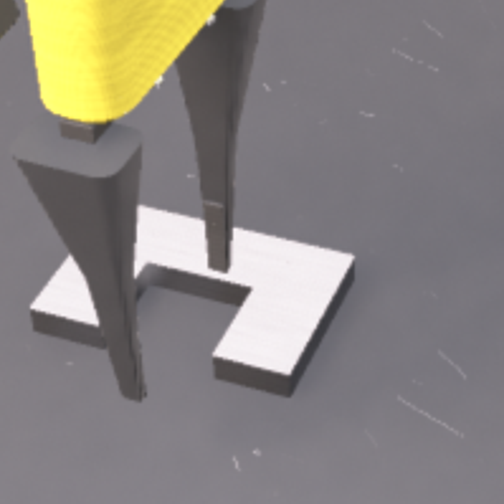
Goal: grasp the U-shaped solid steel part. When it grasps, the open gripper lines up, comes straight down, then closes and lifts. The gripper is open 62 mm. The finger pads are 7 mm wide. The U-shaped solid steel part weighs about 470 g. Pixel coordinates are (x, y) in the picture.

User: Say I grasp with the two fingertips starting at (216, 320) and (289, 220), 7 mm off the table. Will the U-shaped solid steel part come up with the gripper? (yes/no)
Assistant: yes
